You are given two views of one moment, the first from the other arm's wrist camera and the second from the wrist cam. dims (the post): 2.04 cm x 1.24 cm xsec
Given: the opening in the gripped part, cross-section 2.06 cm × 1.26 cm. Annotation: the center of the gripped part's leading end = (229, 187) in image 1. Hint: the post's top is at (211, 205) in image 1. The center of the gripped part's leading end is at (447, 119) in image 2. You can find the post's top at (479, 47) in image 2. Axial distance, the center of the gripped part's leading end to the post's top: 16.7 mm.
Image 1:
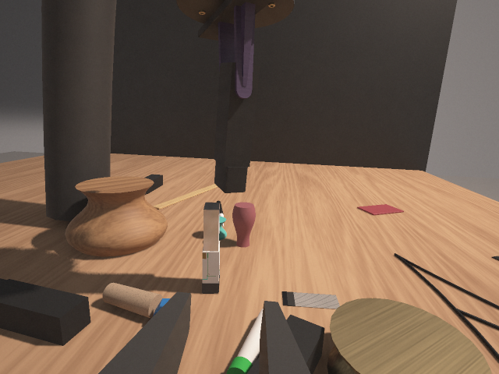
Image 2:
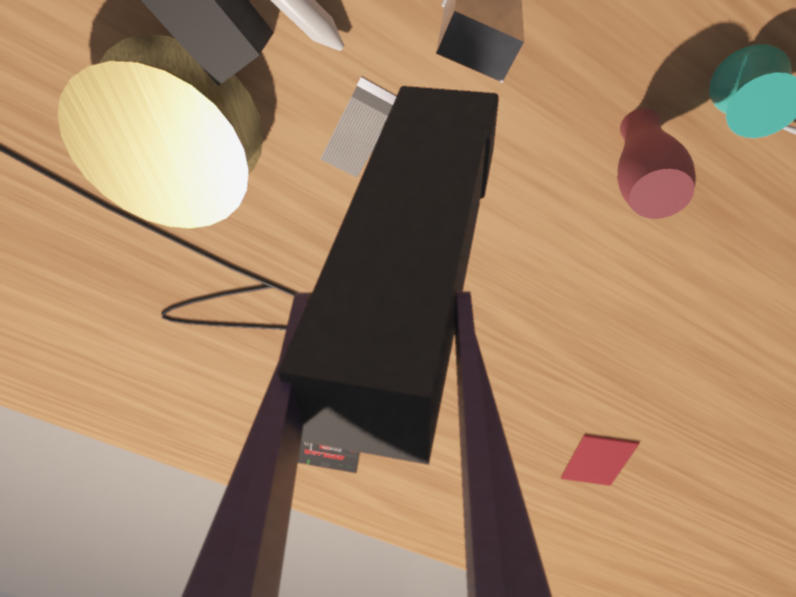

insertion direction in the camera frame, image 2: [0.12, -0.71, 0.69]
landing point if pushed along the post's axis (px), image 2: (451, 90)
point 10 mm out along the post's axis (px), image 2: (478, 64)

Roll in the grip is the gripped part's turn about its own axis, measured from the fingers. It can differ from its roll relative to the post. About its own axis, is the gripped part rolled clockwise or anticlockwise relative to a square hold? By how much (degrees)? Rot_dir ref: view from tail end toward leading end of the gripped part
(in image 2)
0°
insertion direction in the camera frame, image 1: [-0.04, 0.97, 0.24]

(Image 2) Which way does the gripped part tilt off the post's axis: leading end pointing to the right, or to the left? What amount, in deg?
right, 5°

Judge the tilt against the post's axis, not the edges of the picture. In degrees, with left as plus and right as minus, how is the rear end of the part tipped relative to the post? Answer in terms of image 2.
+5°

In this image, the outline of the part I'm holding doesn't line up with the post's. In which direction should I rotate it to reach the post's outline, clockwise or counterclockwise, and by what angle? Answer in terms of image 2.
Clockwise, 22°.

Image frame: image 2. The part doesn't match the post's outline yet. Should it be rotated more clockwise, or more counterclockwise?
It should be rotated more clockwise.

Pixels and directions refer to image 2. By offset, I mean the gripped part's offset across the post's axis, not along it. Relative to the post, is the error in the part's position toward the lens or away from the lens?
Away from the lens

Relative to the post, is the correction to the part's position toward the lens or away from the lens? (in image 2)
Toward the lens
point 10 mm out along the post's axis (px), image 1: (212, 194)
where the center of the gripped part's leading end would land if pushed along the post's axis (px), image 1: (228, 206)
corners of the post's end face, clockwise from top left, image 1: (205, 202), (219, 202), (218, 210), (203, 209)
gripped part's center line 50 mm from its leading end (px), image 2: (410, 243)

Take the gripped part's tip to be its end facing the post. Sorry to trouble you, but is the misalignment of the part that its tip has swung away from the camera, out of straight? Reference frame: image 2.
No

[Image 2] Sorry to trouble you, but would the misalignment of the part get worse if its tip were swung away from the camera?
No

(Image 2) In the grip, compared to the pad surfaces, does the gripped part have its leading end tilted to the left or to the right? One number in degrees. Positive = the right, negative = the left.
+11
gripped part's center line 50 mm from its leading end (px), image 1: (234, 125)

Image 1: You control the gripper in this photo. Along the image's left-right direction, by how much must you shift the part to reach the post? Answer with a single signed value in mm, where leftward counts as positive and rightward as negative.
+14 mm

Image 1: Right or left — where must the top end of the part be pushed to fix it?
It must be pushed to the left.

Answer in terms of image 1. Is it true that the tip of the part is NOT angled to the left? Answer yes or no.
no
